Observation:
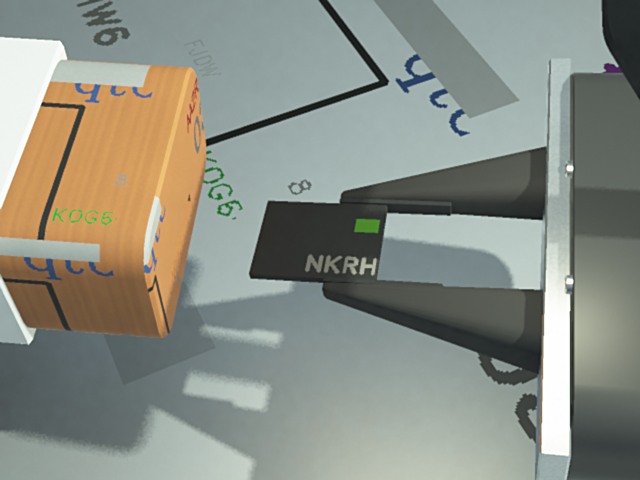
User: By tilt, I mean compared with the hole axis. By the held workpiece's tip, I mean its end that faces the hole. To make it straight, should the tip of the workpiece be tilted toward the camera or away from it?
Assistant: The tip should be tilted 10° toward the camera.
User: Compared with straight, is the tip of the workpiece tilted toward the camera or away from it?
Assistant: The tip is tilted 10° away from the camera.
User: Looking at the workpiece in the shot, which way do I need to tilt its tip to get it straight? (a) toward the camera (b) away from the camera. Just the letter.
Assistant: a
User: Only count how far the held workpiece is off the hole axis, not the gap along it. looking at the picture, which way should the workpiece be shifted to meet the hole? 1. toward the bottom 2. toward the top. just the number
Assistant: 1
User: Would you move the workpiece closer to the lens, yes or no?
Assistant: Yes
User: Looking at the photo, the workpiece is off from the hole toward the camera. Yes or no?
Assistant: No
